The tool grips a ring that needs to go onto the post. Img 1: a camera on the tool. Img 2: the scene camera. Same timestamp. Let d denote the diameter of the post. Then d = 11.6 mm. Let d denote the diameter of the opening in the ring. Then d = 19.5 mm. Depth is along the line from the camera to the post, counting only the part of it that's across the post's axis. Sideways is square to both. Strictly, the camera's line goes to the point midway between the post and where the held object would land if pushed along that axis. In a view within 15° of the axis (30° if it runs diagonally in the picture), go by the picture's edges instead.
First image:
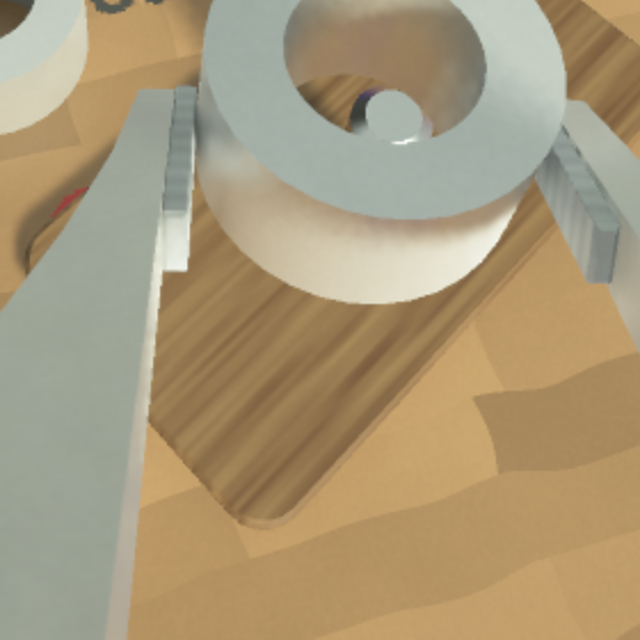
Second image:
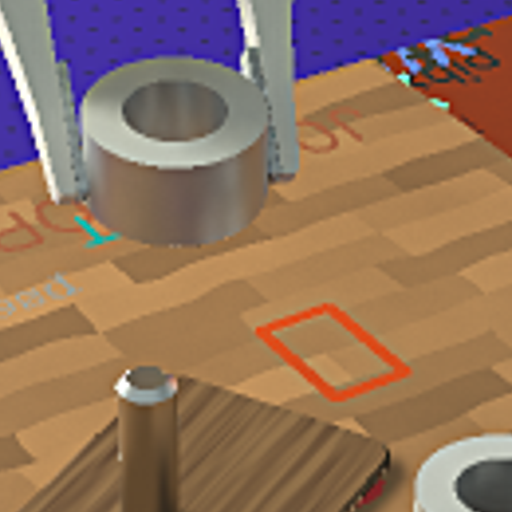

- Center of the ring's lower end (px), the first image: (354, 150)
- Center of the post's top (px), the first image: (393, 115)
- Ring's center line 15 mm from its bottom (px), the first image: (378, 73)
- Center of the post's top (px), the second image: (146, 377)
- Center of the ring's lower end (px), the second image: (175, 191)
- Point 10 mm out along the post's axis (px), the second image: (145, 334)
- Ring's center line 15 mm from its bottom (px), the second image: (175, 126)
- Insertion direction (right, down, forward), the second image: [-0.03, 0.80, 0.60]
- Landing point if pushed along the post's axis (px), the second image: (177, 317)
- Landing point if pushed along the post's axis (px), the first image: (321, 241)
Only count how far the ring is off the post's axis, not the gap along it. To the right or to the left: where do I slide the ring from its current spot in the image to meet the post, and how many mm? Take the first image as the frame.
To the right, 3 mm
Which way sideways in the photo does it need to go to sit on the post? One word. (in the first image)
right
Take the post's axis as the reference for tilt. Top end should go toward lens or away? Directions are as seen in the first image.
toward
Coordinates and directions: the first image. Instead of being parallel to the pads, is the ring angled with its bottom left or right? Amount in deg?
Left, 3 degrees
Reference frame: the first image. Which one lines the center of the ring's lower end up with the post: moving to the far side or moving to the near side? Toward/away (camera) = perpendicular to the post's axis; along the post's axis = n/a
Far side
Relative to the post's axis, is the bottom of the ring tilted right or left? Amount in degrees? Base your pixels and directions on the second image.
0 degrees
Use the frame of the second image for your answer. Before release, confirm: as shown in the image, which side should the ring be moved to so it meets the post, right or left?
Left
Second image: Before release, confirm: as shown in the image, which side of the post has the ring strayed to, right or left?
Right
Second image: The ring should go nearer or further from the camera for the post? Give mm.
Nearer, 20 mm.
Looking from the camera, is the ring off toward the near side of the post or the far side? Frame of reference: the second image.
Far side
